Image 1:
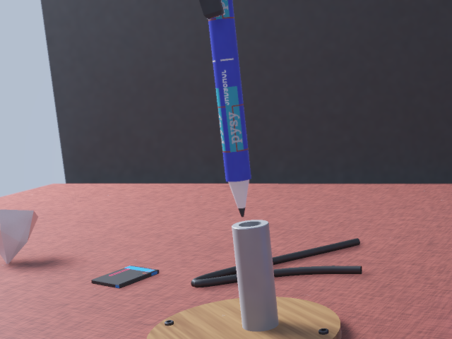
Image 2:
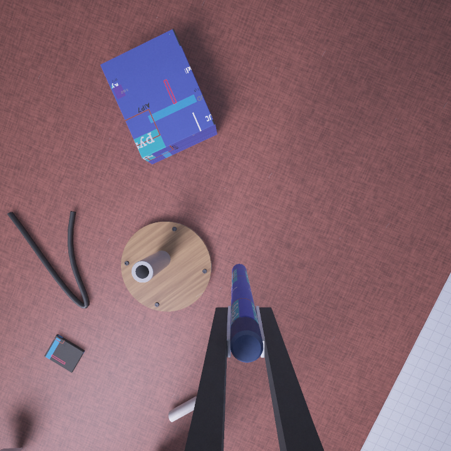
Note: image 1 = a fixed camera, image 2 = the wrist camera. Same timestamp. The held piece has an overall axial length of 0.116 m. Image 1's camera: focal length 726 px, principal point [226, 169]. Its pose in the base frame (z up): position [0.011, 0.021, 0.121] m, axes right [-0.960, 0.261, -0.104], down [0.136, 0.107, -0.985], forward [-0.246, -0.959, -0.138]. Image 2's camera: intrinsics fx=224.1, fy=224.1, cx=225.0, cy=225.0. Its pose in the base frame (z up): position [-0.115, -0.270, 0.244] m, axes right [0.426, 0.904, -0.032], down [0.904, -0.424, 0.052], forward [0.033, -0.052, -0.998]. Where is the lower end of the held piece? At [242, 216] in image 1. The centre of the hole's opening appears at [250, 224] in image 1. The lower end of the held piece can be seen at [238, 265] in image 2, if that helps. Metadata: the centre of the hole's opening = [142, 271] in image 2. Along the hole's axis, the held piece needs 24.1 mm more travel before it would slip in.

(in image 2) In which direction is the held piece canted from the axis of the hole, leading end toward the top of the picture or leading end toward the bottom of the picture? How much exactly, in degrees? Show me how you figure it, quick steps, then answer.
Leading end at [238, 265]
50 mm back along its center line: [240, 284]
If it were straight, that would be at [240, 284]
The difference has a component of 0.3 px toward the bottom of the picture
At about 1.58 px/mm, that's 0.3 / 1.58 = 0.2 mm
Its rear end leans asin(0.2 / 50) = 0° that way
Answer: 0 deg
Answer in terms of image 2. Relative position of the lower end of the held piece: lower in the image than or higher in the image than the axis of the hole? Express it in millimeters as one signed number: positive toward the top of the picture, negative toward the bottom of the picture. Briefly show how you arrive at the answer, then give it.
Leading end at [238, 265], hole at [142, 271]
Gap along the axis ≈ 24.1 mm
Pushed straight in, it lands at [238, 259]
Its miss has a component of 12.6 px toward the top of the picture
Scale that way ≈ 1.03 px/mm
Offset = 12.6 / 1.03 = 12.2 mm
Answer: +12.2
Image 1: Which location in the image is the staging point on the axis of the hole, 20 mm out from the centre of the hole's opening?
[246, 189]
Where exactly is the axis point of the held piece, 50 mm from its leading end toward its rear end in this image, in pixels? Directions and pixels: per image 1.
[230, 104]
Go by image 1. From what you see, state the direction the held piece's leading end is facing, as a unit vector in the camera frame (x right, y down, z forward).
[0.11, 0.99, 0.13]
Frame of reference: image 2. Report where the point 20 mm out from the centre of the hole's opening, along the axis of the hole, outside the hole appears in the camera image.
[133, 277]
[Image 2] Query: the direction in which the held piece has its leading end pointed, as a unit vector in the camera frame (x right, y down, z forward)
[0.04, -0.06, 1.00]
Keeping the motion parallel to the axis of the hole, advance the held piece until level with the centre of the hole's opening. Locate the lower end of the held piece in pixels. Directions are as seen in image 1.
[248, 269]
